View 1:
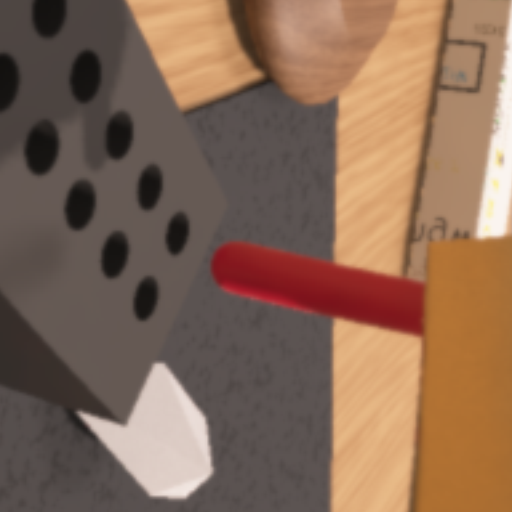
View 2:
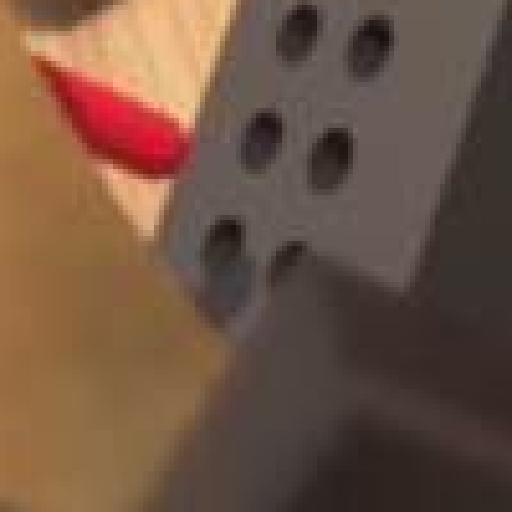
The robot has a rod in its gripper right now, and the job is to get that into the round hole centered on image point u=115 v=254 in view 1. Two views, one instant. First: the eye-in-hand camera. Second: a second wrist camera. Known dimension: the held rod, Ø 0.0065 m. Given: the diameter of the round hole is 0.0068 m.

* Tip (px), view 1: [214, 261]
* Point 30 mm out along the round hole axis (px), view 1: [319, 297]
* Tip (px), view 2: [179, 158]
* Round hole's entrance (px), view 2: [329, 160]
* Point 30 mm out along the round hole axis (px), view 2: [86, 63]
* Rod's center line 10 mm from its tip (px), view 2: [97, 121]
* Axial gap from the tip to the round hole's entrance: 17 mm
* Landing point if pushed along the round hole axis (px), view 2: [315, 209]
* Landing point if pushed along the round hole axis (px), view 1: [99, 236]

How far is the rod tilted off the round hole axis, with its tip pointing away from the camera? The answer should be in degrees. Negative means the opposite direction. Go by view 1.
-2

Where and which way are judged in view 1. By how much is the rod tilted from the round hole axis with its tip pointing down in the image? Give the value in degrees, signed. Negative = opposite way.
-2

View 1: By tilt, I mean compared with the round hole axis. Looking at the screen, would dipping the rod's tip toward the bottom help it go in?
Yes

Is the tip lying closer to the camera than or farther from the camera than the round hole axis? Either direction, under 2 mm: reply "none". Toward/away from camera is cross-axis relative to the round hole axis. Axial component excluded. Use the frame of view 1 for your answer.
Closer

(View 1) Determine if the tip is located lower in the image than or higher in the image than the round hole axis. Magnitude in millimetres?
2 mm higher

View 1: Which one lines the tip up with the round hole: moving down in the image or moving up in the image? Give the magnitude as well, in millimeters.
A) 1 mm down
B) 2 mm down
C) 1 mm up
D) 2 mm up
B
